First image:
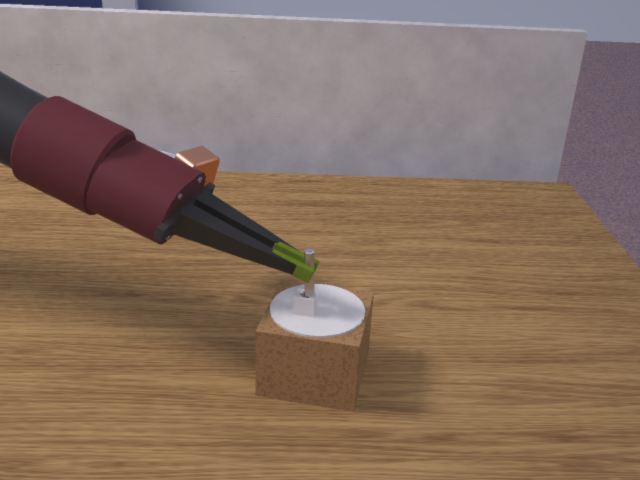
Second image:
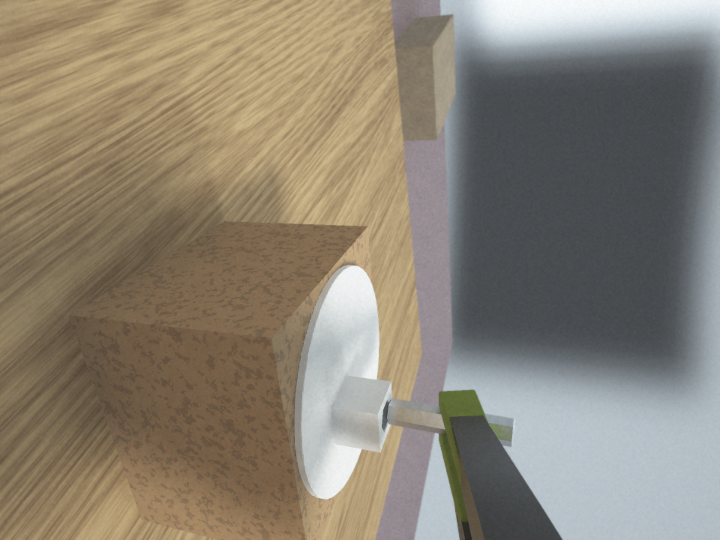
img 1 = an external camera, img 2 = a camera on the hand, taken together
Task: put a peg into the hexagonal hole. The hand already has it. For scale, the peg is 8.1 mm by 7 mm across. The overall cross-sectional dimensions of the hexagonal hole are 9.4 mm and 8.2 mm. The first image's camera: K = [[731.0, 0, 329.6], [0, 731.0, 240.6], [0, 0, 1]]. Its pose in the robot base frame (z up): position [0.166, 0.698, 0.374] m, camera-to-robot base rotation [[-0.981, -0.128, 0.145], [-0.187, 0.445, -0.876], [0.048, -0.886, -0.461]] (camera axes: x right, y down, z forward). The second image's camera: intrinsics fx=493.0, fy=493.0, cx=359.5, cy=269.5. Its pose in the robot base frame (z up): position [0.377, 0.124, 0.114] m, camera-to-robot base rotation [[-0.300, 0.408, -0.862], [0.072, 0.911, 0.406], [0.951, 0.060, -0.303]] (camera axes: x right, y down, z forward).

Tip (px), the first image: (309, 294)
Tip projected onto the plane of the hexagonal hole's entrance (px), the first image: (309, 295)
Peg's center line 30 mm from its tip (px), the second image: (485, 428)
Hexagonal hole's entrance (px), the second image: (385, 416)
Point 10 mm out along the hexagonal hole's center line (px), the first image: (306, 283)
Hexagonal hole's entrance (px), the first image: (305, 294)
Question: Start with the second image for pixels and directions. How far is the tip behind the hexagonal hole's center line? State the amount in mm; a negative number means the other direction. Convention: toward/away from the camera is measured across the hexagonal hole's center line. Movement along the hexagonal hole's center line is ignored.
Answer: 2
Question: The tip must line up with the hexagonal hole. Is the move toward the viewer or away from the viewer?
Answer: Toward
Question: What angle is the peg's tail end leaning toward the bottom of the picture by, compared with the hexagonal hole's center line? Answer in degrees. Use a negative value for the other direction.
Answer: 1
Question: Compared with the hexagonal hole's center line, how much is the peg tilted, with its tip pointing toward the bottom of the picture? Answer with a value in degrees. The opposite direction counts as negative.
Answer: -1
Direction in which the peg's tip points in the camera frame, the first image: [-0.01, 0.89, 0.45]
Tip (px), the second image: (389, 410)
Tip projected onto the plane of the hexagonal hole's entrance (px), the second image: (388, 410)
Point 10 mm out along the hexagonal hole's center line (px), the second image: (417, 420)
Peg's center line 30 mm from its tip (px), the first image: (309, 260)
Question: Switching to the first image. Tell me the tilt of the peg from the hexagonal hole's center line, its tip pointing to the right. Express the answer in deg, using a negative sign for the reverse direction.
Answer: 2
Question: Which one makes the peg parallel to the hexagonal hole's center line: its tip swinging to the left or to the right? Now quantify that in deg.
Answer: Left, 2°
